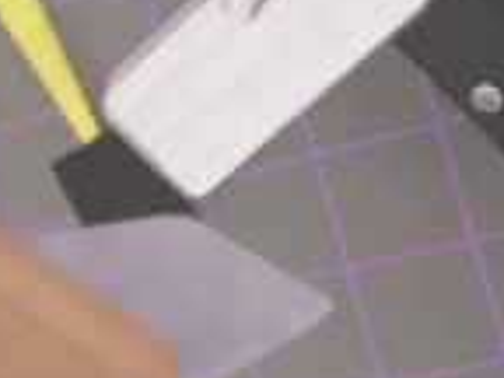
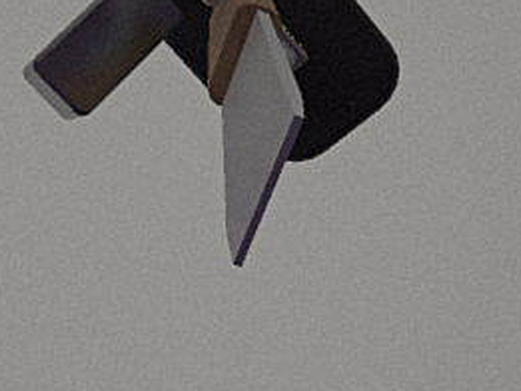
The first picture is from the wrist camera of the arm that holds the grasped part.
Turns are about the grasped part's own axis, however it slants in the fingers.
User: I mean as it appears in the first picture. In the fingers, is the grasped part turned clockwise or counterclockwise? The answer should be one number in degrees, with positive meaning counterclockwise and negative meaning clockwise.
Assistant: -29
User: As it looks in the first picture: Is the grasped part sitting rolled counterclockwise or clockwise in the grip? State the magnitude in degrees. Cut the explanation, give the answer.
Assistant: 29° clockwise
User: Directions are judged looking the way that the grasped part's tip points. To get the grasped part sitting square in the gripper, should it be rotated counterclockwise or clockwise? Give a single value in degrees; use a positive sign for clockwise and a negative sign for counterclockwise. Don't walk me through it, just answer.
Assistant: -29
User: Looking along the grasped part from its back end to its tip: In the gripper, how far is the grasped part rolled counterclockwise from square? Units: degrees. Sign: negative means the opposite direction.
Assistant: -29
